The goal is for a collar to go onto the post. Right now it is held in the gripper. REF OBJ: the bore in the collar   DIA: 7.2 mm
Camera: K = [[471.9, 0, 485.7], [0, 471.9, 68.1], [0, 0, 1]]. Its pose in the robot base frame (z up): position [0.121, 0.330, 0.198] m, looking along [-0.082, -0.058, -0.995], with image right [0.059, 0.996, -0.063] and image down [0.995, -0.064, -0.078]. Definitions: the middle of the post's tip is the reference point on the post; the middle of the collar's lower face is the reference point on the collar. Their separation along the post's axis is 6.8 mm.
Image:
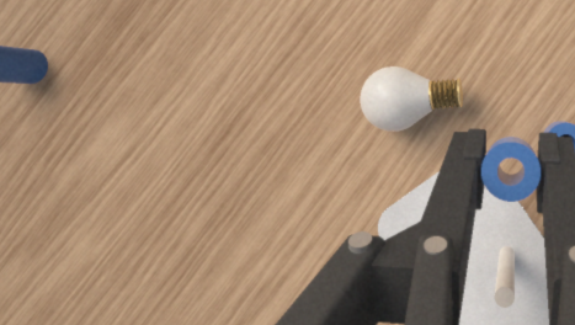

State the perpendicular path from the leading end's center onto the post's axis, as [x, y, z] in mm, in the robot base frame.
[42.4, -4.9, 0.0]
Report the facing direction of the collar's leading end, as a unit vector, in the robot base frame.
[0.00, -0.01, -1.00]
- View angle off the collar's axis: 7°
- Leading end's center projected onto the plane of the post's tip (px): (511, 159)
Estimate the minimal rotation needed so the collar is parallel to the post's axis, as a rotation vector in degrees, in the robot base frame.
[0, 0, 0]
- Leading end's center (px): (511, 162)
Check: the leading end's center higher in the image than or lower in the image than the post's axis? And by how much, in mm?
43 mm higher
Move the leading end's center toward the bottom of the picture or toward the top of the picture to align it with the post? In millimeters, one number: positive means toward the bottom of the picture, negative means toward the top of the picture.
43
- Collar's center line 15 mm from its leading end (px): (511, 168)
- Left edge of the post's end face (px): (494, 296)
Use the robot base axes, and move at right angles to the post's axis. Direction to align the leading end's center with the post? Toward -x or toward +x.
+x
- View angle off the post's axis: 21°
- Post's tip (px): (504, 297)
